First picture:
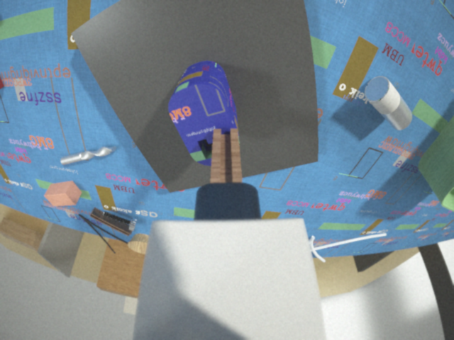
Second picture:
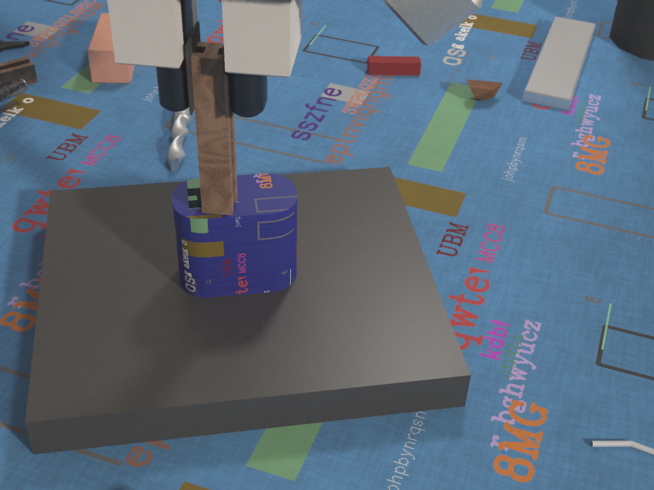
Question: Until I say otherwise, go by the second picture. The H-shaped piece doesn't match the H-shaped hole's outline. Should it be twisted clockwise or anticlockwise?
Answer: anticlockwise
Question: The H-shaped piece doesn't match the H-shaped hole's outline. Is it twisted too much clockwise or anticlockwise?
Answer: clockwise
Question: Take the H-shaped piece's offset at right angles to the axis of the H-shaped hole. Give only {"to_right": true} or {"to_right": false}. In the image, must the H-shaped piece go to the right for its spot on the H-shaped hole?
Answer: {"to_right": false}
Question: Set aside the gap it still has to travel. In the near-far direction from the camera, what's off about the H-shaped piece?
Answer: It's too near the camera.
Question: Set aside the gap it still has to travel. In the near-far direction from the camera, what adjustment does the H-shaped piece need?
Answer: Move it farther from the camera.
